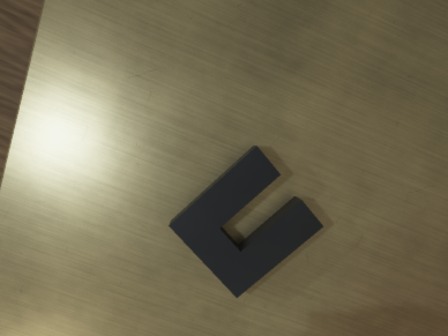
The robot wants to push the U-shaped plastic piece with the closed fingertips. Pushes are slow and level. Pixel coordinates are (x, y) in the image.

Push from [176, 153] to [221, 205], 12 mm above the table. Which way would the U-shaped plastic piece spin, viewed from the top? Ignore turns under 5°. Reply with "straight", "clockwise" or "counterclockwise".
straight
